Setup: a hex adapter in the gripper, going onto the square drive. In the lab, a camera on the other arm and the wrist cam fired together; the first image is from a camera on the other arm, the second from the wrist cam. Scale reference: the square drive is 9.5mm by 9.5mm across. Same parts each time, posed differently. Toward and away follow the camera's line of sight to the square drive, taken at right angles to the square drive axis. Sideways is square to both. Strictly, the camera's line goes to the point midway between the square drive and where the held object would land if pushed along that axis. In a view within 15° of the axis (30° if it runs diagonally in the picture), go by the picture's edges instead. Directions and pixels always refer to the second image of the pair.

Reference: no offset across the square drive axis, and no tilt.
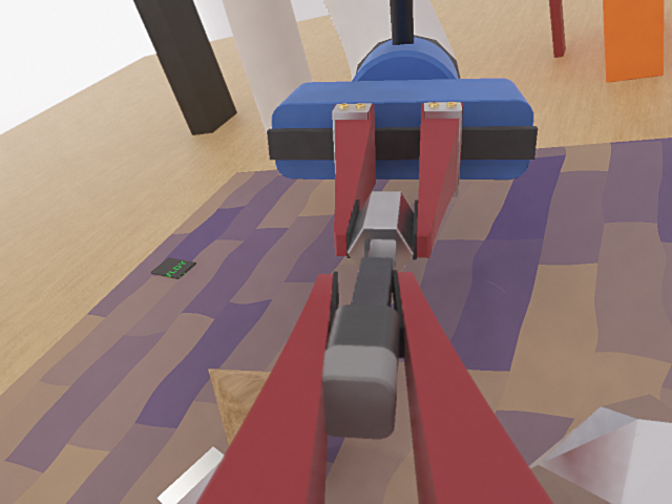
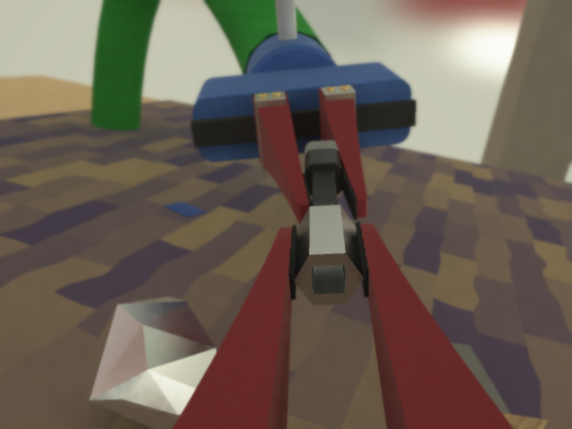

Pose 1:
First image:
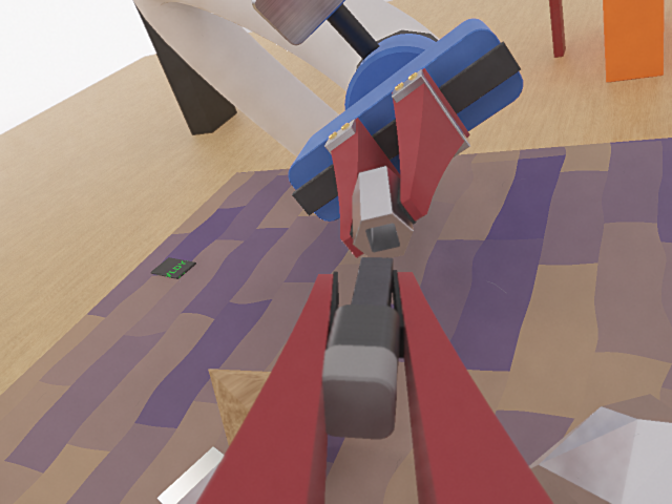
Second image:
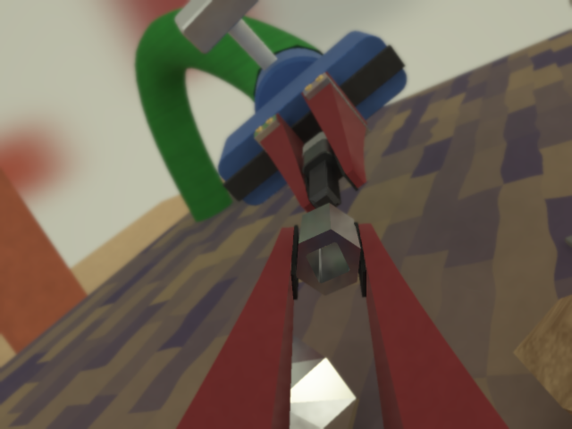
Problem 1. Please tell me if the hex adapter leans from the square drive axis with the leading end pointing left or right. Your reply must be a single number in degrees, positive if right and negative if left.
0
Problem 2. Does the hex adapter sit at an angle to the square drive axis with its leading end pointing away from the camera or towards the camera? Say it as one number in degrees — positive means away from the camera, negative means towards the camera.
12
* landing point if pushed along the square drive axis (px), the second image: x=325, y=203
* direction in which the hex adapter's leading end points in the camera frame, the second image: [0.07, -0.26, 0.96]

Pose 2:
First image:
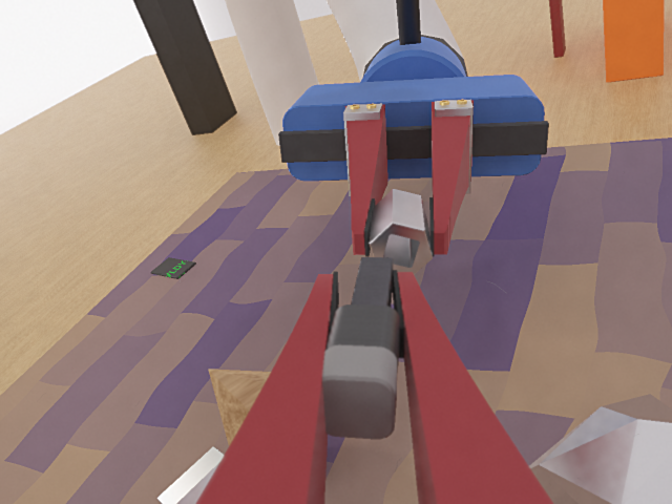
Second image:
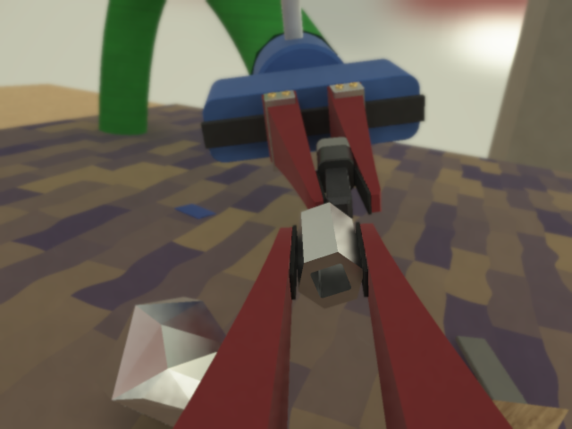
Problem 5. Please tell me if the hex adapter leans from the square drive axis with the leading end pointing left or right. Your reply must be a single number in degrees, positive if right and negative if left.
-3
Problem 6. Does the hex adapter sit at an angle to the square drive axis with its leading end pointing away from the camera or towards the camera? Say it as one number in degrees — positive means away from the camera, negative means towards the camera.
-1
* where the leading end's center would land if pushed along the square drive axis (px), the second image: x=323, y=212
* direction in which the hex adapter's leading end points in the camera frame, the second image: [0.00, -0.47, 0.88]

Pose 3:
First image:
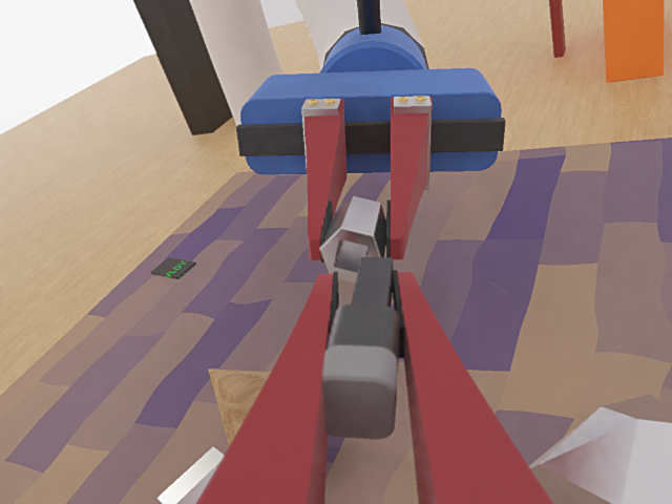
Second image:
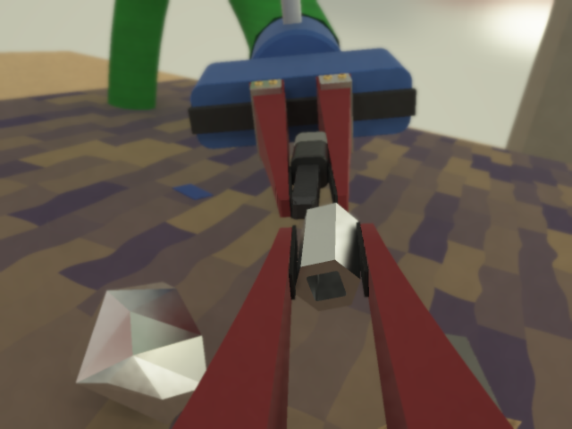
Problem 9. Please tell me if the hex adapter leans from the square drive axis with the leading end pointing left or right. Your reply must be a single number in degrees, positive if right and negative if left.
0
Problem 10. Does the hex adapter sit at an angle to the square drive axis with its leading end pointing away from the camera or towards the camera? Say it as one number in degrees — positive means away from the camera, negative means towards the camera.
-3
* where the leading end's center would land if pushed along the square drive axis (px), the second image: x=329, y=213
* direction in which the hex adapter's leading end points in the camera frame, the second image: [0.09, -0.53, 0.84]

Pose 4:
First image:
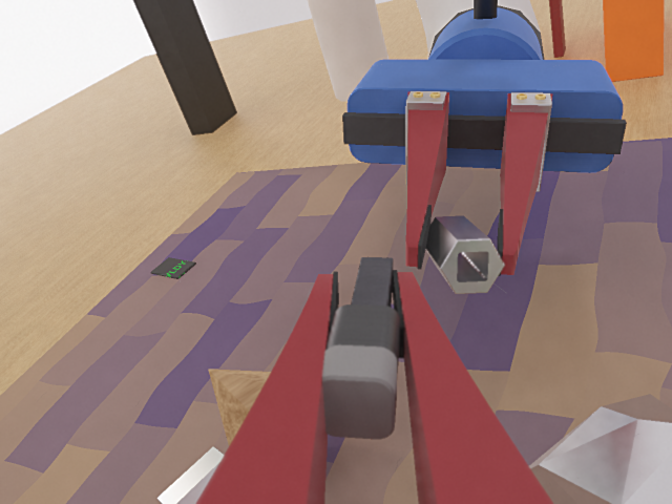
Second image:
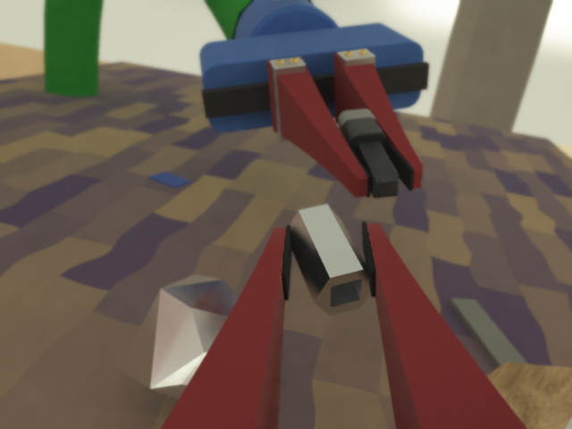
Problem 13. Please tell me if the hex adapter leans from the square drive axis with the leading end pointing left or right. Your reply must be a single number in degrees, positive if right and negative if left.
-8
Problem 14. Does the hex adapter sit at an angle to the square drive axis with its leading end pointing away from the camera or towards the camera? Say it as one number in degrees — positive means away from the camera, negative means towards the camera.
-12
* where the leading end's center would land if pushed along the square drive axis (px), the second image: x=309, y=208
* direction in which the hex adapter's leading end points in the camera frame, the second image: [-0.27, -0.62, 0.73]

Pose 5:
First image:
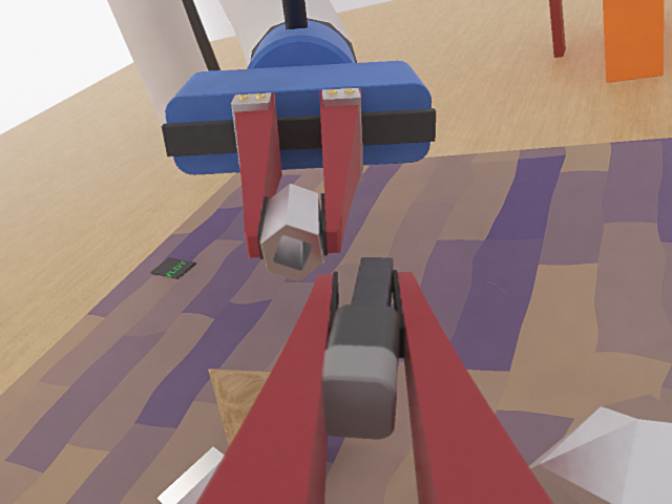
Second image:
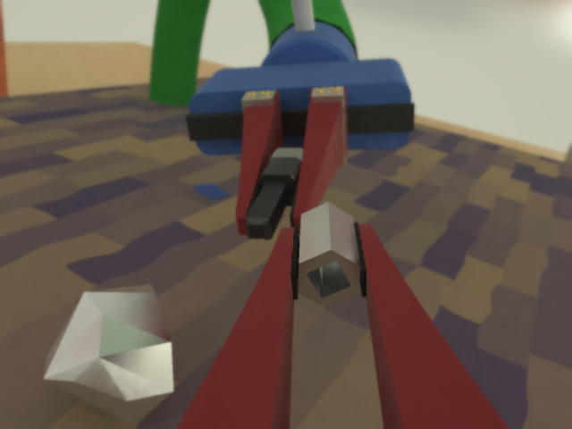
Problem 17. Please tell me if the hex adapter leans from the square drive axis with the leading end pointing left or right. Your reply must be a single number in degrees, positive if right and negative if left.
-8
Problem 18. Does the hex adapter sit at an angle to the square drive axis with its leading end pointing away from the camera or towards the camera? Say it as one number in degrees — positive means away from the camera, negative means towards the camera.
6
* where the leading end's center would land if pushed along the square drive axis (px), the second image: x=326, y=225
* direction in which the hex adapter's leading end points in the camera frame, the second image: [0.05, -0.45, 0.89]
